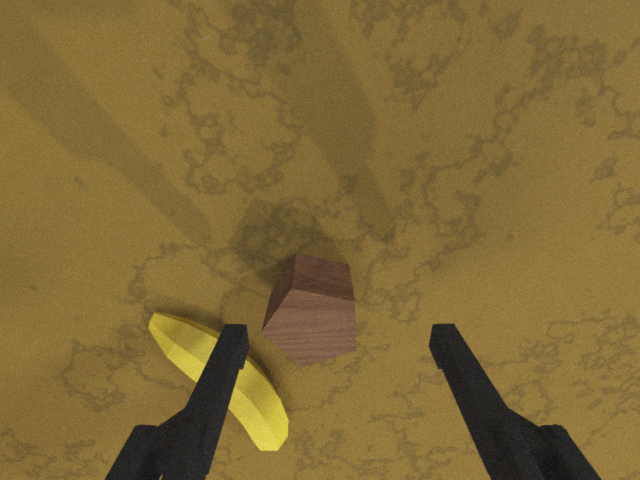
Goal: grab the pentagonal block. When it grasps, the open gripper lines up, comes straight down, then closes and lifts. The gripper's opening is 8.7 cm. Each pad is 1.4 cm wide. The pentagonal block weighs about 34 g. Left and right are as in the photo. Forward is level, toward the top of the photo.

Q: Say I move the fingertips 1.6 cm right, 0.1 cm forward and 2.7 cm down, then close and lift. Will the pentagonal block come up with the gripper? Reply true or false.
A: false

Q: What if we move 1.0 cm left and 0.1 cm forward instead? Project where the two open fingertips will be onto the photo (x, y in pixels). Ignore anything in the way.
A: [226, 334] and [409, 333]

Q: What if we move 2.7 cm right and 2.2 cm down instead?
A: [305, 307] and [466, 306]

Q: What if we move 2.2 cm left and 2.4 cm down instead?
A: [217, 304] and [376, 304]

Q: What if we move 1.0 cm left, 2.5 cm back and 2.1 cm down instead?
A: [243, 344] and [395, 344]

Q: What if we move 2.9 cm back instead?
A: [253, 379] and [421, 379]

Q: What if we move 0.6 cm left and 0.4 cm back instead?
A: [236, 342] and [416, 342]

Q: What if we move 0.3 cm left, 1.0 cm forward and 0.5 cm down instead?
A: [242, 311] and [424, 310]

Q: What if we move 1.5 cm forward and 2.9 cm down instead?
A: [256, 276] and [417, 275]
